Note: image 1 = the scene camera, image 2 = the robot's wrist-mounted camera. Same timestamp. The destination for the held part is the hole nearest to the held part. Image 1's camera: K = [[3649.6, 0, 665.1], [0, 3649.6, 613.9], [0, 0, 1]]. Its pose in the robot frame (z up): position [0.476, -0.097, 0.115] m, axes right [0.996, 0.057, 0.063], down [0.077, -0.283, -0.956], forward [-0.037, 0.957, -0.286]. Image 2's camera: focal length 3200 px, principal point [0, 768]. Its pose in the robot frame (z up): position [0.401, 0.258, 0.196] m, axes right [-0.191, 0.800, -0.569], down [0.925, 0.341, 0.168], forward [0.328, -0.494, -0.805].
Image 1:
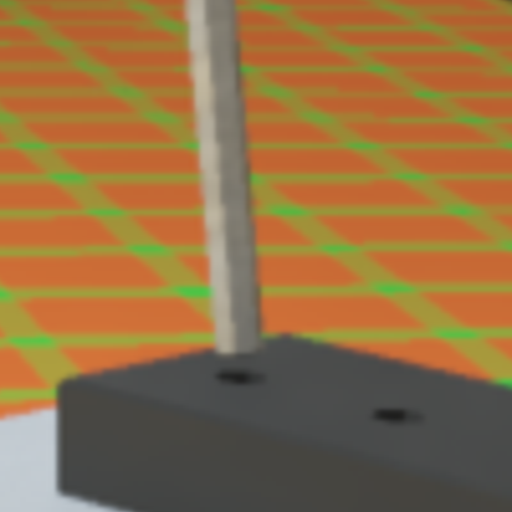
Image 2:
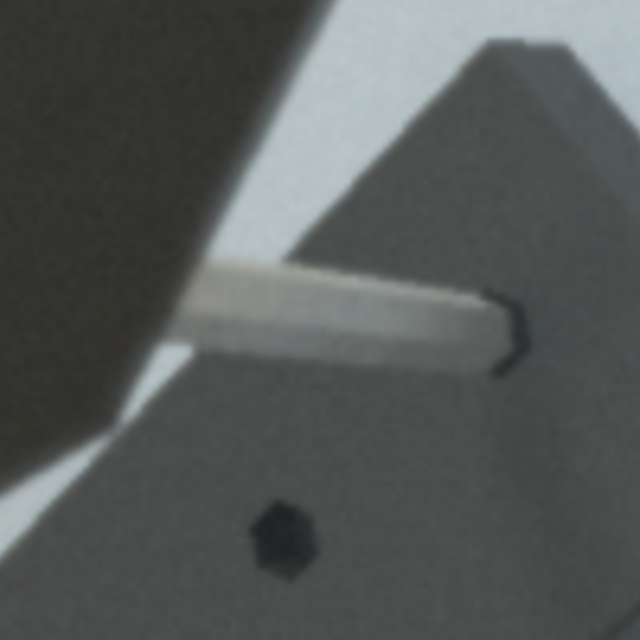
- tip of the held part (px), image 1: [241, 353]
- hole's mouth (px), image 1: [241, 377]
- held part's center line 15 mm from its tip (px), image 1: [225, 167]
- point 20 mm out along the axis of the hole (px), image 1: [248, 132]
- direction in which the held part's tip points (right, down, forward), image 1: [0.06, 0.98, 0.18]
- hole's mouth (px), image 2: [493, 334]
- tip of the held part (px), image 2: [478, 335]
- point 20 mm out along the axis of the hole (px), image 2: [299, 360]
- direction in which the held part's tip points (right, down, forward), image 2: [0.45, -0.08, 0.89]
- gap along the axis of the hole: 1.9 mm
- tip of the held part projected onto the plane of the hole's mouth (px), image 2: [495, 333]
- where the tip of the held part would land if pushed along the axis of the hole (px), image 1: [240, 377]
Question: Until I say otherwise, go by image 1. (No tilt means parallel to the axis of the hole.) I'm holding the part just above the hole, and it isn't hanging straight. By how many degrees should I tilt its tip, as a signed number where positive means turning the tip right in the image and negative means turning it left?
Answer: -7°
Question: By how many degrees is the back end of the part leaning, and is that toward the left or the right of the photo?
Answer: 7°, toward the left.
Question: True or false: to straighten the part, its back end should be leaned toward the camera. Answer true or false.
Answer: true
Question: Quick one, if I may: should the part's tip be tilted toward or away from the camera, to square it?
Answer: Away
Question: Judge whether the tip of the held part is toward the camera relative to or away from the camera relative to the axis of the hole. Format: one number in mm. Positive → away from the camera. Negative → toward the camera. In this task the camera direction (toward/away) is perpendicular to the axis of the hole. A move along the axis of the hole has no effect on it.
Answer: 0.1
